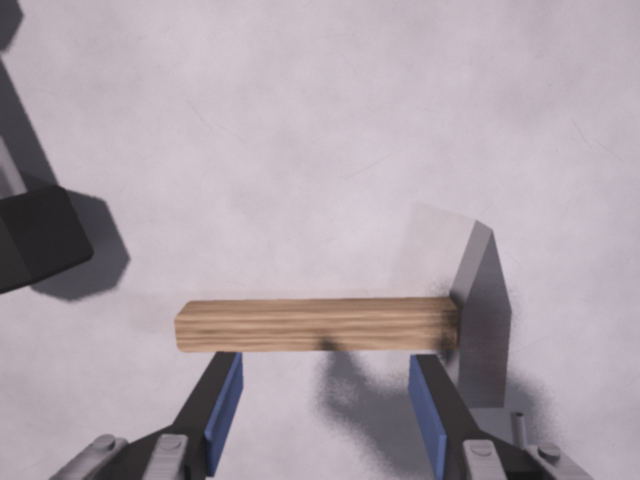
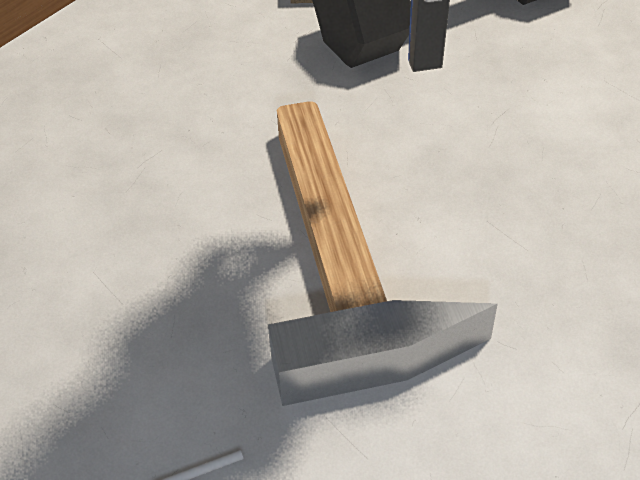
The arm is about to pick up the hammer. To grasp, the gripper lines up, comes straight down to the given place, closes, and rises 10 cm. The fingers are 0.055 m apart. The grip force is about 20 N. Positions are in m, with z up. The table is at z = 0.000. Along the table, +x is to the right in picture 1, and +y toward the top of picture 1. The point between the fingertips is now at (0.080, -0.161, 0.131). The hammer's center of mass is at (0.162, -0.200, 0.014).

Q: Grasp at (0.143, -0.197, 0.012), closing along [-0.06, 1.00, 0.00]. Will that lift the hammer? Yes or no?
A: Yes
